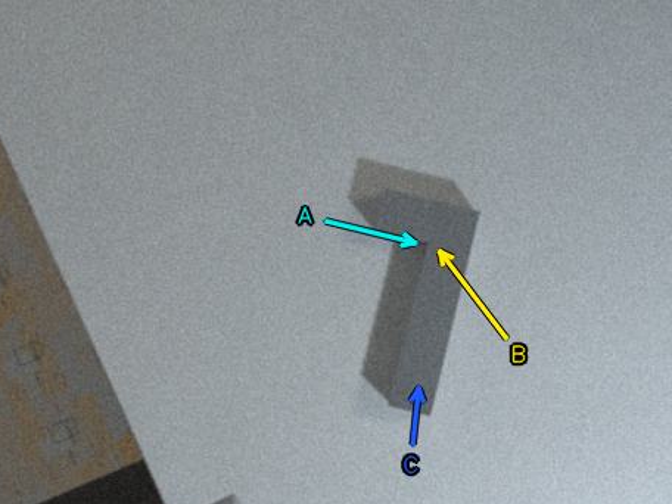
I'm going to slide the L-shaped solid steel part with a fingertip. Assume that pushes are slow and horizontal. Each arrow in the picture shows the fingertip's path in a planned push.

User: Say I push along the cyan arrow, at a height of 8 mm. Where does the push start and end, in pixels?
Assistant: From (326, 221) to (414, 242)

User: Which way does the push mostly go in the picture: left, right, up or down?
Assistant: right

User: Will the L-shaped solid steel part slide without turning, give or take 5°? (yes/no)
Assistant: no
